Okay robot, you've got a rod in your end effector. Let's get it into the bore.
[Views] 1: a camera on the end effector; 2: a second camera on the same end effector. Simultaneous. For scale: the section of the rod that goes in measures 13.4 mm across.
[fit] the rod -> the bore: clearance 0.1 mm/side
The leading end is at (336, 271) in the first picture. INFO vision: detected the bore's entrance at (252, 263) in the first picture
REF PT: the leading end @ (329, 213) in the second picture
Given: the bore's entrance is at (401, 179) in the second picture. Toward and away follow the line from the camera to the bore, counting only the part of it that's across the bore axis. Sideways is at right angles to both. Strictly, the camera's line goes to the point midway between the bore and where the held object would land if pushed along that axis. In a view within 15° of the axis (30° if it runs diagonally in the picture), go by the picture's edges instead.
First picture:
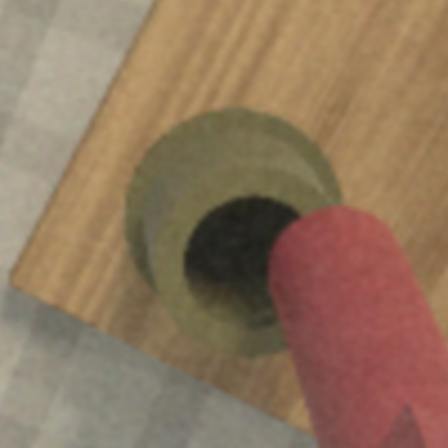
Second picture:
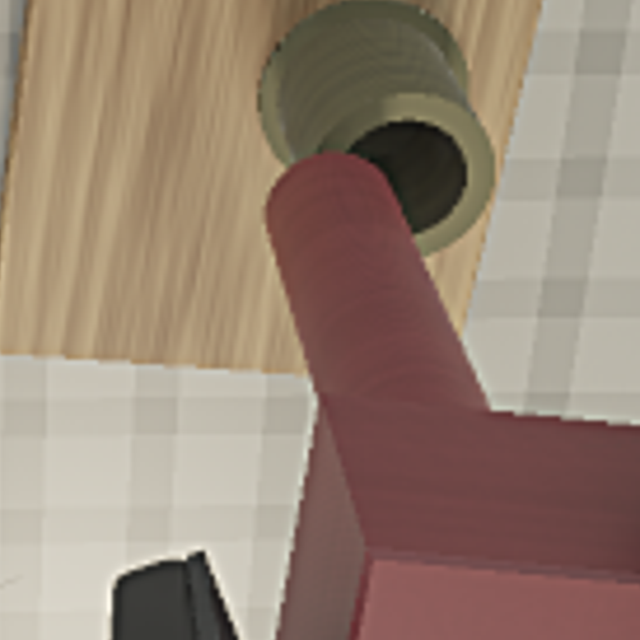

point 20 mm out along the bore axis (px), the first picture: (273, 316)
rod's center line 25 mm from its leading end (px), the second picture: (367, 314)
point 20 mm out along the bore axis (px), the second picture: (445, 274)
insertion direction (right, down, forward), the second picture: [-0.05, -0.47, 0.88]
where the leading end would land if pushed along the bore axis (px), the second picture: (326, 203)
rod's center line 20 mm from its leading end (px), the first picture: (366, 349)
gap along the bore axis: 2.1 mm
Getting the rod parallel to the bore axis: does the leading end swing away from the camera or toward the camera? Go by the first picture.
away
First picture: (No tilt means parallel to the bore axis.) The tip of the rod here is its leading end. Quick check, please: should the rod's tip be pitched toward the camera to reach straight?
No
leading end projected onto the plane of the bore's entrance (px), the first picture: (333, 265)
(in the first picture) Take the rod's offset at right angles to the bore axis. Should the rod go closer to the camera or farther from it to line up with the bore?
Closer
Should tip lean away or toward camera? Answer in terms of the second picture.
toward
